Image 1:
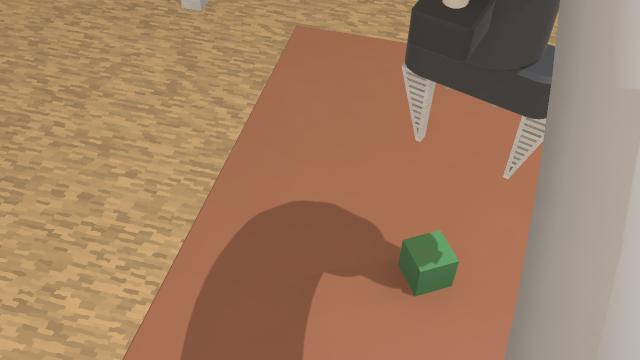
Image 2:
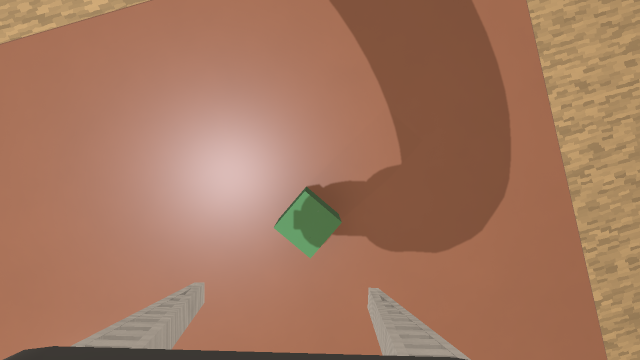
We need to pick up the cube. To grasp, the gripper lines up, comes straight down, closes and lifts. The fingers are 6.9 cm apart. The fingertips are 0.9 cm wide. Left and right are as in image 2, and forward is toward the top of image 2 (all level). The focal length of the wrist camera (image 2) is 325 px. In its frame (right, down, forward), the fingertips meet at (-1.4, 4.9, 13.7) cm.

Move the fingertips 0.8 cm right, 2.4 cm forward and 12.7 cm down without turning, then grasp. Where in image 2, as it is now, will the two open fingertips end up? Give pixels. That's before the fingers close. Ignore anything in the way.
(267, 197) and (353, 200)

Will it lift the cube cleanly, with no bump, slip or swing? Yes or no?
No
